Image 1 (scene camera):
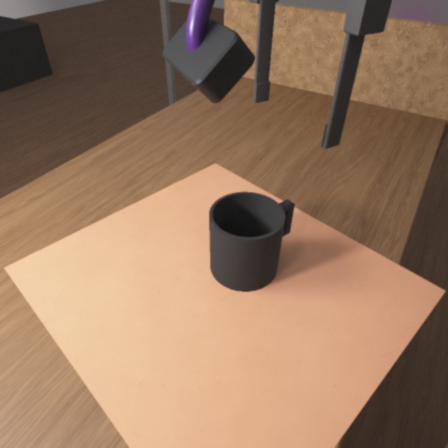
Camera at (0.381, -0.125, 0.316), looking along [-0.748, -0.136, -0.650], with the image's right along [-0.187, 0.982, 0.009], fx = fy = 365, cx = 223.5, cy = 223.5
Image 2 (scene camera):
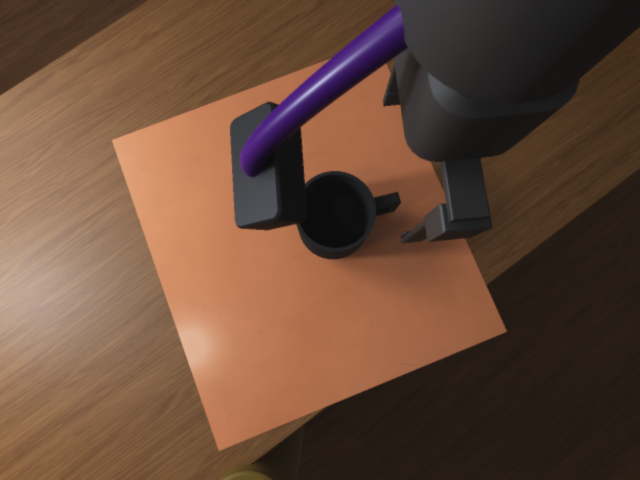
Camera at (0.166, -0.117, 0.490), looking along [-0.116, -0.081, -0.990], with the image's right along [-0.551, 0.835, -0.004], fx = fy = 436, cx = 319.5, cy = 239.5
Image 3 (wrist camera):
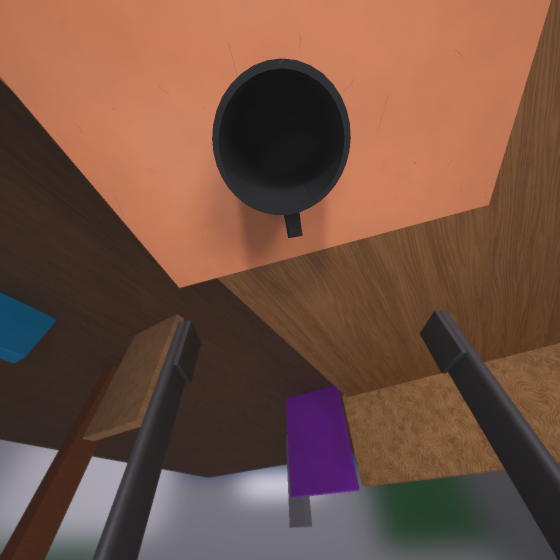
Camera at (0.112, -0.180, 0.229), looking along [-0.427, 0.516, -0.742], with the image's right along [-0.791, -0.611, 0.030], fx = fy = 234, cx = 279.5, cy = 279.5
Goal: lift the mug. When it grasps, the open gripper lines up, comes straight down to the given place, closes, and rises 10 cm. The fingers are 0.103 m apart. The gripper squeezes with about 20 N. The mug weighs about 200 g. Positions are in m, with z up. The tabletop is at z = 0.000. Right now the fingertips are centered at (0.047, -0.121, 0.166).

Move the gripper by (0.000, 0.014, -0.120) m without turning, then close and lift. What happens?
It's held firmly, and lifts cleanly.
